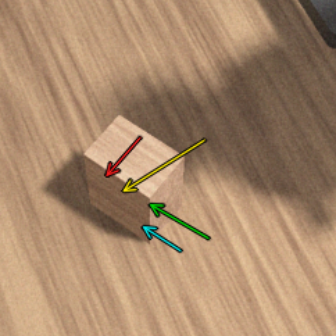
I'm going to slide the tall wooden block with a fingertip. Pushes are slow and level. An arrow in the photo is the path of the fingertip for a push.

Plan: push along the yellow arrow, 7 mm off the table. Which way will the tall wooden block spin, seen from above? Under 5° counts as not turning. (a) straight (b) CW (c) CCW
c
